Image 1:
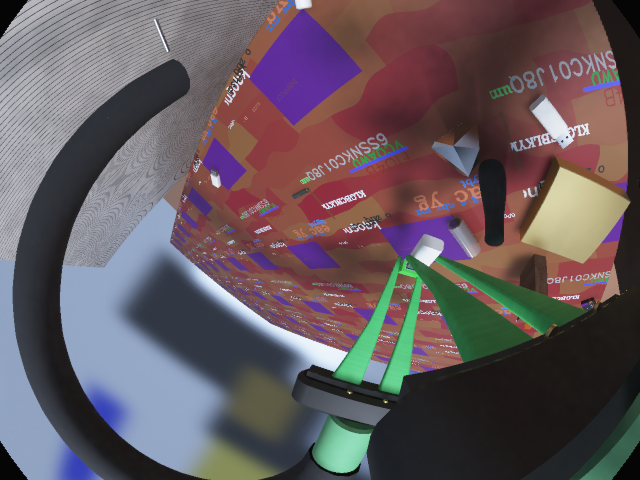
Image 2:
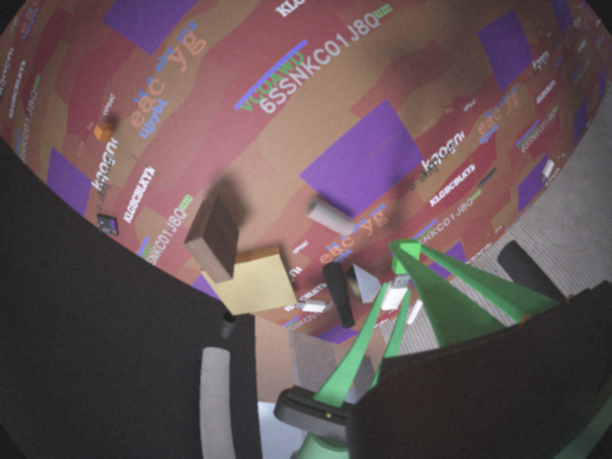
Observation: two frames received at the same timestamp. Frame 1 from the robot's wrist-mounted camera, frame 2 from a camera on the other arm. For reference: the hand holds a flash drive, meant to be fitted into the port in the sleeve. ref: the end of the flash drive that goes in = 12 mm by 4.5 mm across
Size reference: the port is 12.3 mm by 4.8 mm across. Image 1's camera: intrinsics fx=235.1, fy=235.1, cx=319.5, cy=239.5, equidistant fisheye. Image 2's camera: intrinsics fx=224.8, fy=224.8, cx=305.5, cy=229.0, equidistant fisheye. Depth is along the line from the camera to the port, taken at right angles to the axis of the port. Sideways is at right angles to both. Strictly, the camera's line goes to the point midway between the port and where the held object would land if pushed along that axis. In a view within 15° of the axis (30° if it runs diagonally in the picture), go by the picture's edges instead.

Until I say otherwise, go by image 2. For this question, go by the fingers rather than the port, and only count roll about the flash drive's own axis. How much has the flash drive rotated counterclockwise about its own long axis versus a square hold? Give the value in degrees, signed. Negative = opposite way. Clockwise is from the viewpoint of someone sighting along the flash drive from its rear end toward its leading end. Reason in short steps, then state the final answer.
Across its leading end, its midline runs from [396, 274] to [409, 273]
Square in the fingers, that would run from [396, 272] to [410, 276]
So it's rolled about 24° clockwise
=> -24

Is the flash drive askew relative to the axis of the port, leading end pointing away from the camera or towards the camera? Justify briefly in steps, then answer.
Leading end at [403, 274]
30 mm back along its center line: [391, 298]
If it were straight, that would be at [397, 306]
The difference has a component of 5.0 px away from the camera
At about 0.6 px/mm, that's 5.0 / 0.6 = 8.3 mm
Its rear end leans asin(8.3 / 30) = 16° that way, so its leading end points towards the camera
=> towards

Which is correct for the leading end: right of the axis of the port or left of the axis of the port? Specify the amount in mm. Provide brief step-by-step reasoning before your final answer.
Leading end at [403, 274], port at [403, 270]
Gap along the axis ≈ 3.5 mm
Pushed straight in, it lands at [404, 270]
Its miss has a component of 0.1 px right
Scale that way ≈ 1.25 px/mm
Offset = 0.1 / 1.25 = 0.1 mm
=> right, 0.1 mm

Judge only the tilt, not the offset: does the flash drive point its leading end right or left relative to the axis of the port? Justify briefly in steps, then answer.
Leading end at [403, 274]
30 mm back along its center line: [391, 298]
If it were straight, that would be at [397, 306]
The difference has a component of 7.0 px left
At about 1.14 px/mm, that's 7.0 / 1.14 = 6.1 mm
Its rear end leans asin(6.1 / 30) = 12° that way, so its leading end points right
=> right

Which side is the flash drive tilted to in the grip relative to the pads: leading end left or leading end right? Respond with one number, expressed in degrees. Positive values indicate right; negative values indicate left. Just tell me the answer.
0

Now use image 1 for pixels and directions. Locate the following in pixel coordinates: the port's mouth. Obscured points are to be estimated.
[413, 267]

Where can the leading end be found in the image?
[414, 266]

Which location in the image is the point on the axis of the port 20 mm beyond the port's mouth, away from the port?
[419, 264]

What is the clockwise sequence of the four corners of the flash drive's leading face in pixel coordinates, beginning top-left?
[407, 262], [421, 266], [420, 271], [406, 266]

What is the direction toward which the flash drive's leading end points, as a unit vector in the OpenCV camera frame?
[0.01, 0.51, 0.86]

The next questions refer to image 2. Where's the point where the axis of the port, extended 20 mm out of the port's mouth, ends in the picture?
[399, 292]

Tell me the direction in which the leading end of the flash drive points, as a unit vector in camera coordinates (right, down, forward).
[0.05, -0.83, -0.56]

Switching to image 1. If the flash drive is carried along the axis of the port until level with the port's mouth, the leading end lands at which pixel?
[413, 267]
